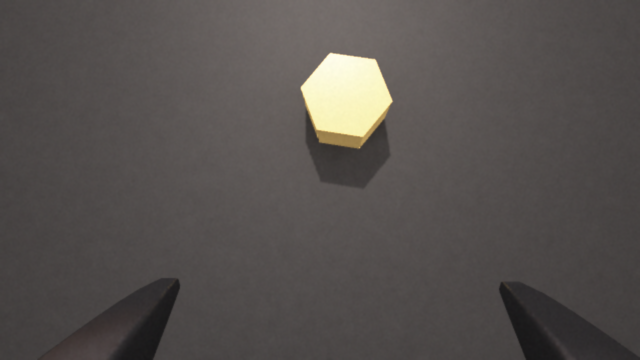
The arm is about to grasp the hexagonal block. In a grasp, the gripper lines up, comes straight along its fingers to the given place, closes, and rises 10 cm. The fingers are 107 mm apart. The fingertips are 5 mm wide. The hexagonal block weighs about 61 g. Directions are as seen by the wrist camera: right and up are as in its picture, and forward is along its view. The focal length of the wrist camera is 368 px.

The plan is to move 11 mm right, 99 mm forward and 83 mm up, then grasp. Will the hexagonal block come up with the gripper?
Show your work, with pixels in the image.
Open fingertips: (259, 102) and (437, 99)
Their height above the table: 30 mm
Way in: clear.
The fingers overlap it by 9 mm from their tips.
Width at the pads: 51 mm
Once gripped, the pads press on it about 10° from head-on.
Weight: about 61 g
Center of mass: (345, 103)
The pads can hold that.
Answer: Yes

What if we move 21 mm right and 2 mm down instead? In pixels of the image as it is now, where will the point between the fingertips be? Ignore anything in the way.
(398, 289)

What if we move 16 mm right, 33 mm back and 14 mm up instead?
(407, 264)

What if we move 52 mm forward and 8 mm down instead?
(331, 269)

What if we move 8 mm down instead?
(336, 306)

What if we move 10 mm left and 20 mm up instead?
(307, 225)

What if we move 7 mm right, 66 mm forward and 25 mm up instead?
(345, 199)

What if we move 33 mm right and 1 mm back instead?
(435, 284)
